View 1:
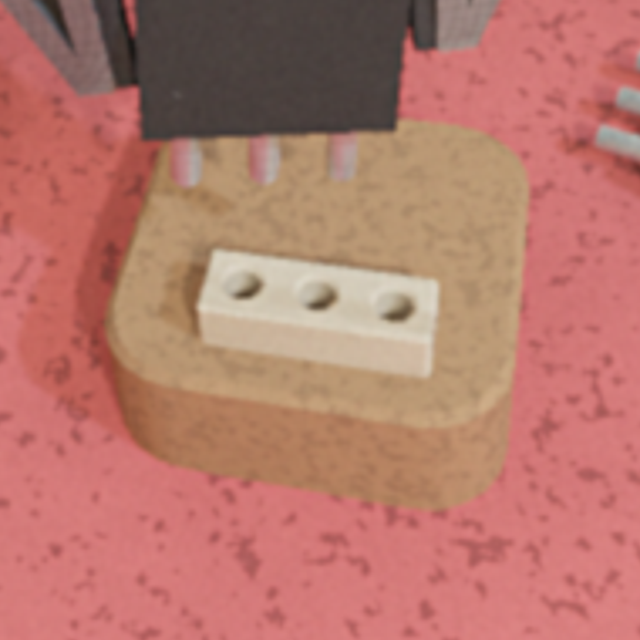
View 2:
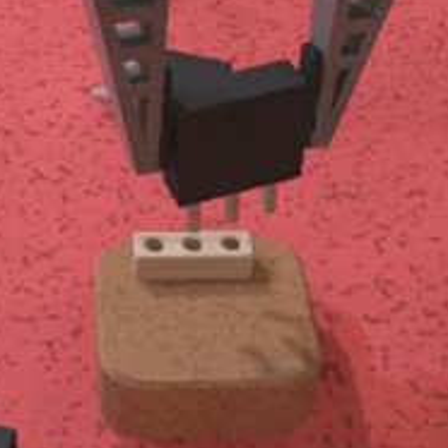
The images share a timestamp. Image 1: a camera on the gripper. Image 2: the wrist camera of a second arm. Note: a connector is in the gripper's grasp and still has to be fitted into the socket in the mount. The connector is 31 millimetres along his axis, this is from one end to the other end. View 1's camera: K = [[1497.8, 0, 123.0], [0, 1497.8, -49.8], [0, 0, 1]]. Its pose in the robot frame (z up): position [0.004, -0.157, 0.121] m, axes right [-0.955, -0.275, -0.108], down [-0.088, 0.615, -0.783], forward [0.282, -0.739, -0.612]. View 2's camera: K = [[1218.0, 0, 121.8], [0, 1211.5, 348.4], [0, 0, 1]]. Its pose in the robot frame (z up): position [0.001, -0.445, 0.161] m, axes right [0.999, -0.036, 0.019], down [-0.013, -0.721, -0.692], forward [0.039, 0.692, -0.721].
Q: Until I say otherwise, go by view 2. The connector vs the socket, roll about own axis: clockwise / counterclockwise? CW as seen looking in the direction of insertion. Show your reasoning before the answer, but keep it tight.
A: Across its tip, its midline runs from (186, 230) to (275, 207)
Matched to the socket, that would run from (183, 221) to (279, 215)
So it's rolled about 16° counterclockwise
Final answer: Counterclockwise
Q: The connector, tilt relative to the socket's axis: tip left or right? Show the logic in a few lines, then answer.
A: Tip at (231, 218)
30 mm back along its center line: (233, 90)
If it were straight, that would be at (245, 90)
The difference has a component of 11.2 px left
At about 5.61 px/mm, that's 11.2 / 5.61 = 2.0 mm
Its tail end leans asin(2.0 / 30) = 4° that way, so its tip points right
Final answer: Right
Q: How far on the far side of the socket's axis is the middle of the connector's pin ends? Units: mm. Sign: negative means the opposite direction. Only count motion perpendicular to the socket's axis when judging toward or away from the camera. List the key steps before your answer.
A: View 2: tip at (231, 218), socket at (193, 243)
View 1: tip at (263, 172), socket at (316, 292)
Let g be the gap along the axis, d the offset away from view 2's camera, and s the offset to the right in view 2
s ≈ 7.0 mm
In view 2 it looks 5.5 mm out along the axis: 0.75 g + 0.66 d - 0.01 s = 5.5
In view 1 it looks 12.3 mm out along the axis: 0.63 g - 0.73 d + 0.28 s = 12.3
Solving: g = 11.3 mm, d = -4.4 mm
Final answer: -4.4
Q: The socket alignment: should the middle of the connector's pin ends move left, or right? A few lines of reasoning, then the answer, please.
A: Tip at (231, 218), socket at (193, 243)
Gap along the axis ≈ 11.3 mm
Pushed straight in, it lands at (226, 261)
Its miss has a component of 34.4 px right
Scale that way ≈ 4.89 px/mm
Offset = 34.4 / 4.89 = 7.0 mm
Final answer: Left
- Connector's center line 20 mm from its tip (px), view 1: (266, 29)
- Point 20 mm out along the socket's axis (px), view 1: (310, 159)
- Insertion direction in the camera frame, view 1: [0.11, 0.78, 0.61]
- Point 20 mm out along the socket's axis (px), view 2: (199, 166)
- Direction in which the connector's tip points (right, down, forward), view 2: [0.05, 0.69, 0.72]
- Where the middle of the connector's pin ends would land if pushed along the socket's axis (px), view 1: (268, 244)
